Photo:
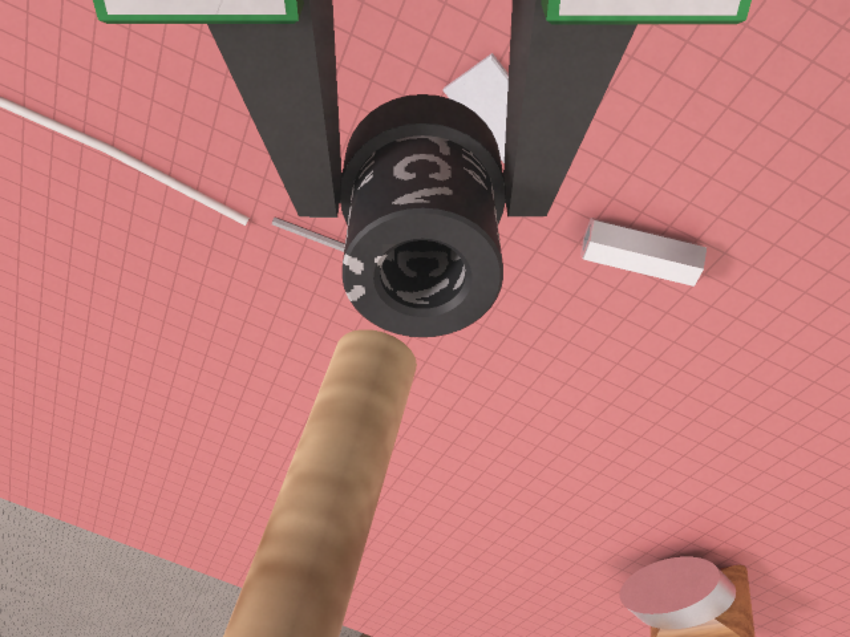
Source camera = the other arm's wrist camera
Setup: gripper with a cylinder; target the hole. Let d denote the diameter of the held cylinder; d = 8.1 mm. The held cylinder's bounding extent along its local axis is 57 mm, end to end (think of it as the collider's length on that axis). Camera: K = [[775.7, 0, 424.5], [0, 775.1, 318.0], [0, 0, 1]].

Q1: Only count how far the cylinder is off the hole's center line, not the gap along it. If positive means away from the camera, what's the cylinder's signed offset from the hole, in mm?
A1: +2.2 mm
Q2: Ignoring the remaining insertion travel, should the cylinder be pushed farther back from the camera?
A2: No.
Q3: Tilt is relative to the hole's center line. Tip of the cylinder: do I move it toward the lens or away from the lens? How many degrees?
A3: Away from the lens, 7°
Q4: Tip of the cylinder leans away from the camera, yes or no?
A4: No
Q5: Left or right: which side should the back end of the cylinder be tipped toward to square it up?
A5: Right
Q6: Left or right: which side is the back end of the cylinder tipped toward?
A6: Left
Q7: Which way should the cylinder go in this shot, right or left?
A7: It should go right.
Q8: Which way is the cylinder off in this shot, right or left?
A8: It's off to the left.
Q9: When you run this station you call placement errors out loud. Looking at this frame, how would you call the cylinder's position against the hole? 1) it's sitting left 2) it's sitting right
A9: 1
